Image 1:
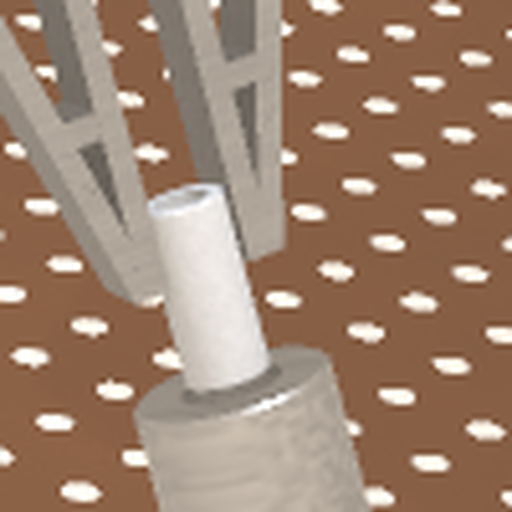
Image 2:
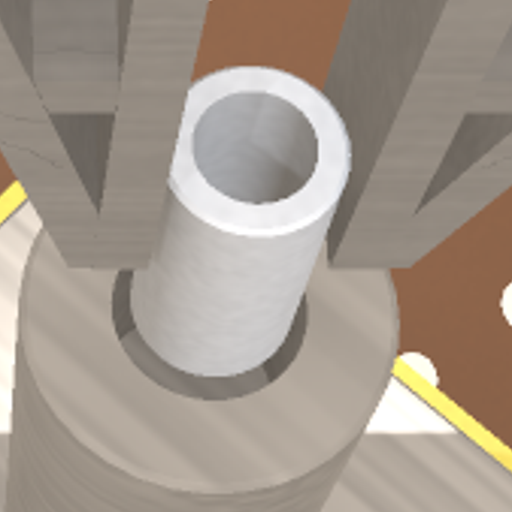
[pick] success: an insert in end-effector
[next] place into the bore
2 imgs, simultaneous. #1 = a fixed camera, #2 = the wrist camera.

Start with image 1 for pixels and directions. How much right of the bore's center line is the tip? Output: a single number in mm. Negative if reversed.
0.0
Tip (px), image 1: [228, 373]
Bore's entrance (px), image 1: [231, 384]
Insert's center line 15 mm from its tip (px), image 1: [185, 220]
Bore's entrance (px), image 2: [209, 308]
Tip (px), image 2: [211, 300]
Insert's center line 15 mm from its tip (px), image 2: [249, 168]
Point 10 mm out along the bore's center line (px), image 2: [233, 225]
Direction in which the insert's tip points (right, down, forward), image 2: [0.00, 0.42, 0.91]
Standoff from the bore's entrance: 1.0 mm
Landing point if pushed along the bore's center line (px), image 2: [209, 308]
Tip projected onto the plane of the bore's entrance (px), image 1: [231, 384]
